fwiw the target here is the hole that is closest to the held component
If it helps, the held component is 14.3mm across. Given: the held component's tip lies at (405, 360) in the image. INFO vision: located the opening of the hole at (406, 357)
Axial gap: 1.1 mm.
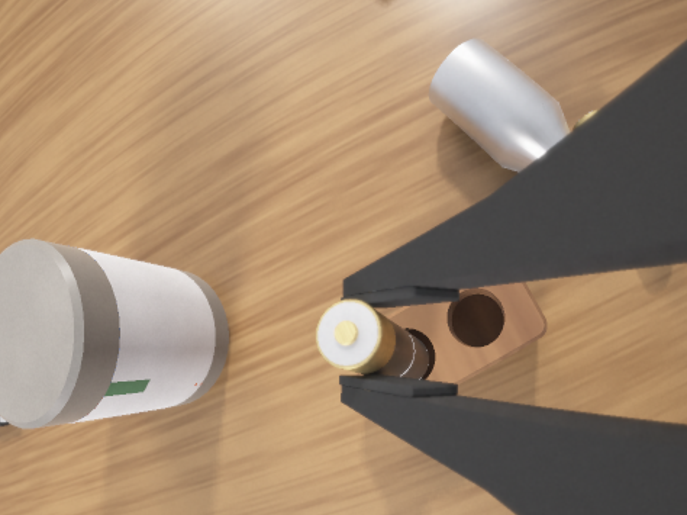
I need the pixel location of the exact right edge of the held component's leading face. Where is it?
(429, 360)
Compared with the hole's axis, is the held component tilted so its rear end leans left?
Yes
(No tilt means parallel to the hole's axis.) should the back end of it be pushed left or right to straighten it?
right
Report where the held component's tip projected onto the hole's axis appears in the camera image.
(406, 357)
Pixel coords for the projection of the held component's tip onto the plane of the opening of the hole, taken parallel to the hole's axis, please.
(406, 360)
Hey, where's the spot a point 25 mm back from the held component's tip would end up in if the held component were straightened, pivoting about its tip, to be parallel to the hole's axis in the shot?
(388, 363)
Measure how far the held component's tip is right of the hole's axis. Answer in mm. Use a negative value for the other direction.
-0.2
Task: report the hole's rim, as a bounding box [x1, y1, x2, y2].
[378, 328, 435, 386]
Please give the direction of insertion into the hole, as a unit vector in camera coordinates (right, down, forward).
[0.42, 0.04, 0.91]
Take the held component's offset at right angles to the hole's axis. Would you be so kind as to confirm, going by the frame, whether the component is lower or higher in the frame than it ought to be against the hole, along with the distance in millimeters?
Lower, 0.8 mm
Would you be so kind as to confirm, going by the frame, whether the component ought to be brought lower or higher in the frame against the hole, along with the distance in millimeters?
Higher, 0.8 mm
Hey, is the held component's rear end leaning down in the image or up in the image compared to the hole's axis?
Up
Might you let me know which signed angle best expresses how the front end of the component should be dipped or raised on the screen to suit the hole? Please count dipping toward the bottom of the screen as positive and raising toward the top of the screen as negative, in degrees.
-8°
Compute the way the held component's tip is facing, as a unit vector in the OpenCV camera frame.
[0.47, 0.18, 0.86]
